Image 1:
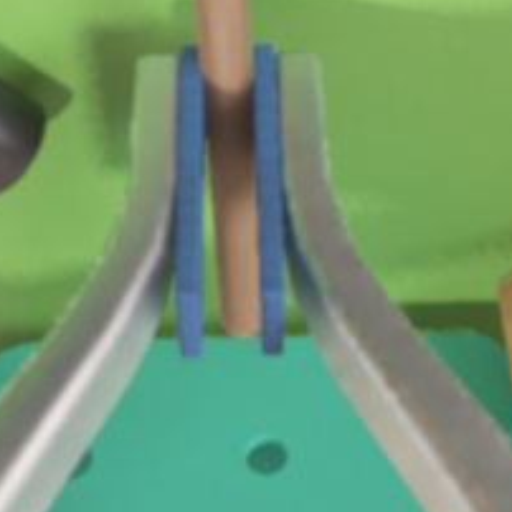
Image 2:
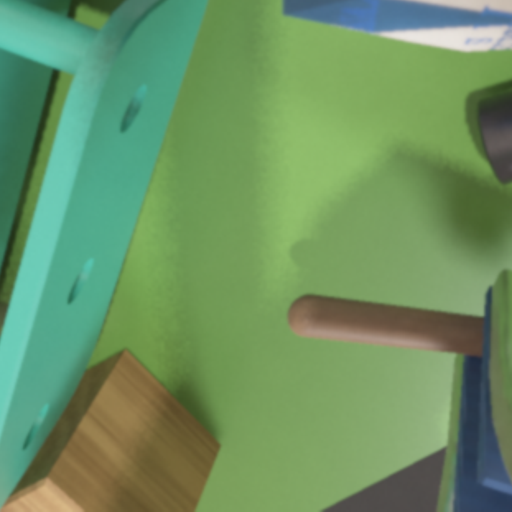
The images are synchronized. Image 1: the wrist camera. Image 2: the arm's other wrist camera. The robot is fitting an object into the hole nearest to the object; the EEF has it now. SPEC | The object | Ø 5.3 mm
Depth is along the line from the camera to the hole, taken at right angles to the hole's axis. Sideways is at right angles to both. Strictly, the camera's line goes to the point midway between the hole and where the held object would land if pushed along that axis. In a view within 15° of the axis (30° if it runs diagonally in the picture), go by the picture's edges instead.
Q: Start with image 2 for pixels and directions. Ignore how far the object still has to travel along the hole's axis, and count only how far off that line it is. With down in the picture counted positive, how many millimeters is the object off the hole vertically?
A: -4.2 mm
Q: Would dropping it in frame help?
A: Yes
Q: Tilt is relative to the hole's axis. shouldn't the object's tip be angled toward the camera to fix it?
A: no
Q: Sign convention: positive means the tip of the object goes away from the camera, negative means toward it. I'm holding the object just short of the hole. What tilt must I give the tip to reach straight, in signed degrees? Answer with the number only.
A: 9
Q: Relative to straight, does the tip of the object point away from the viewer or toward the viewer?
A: toward
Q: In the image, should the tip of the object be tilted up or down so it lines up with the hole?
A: up
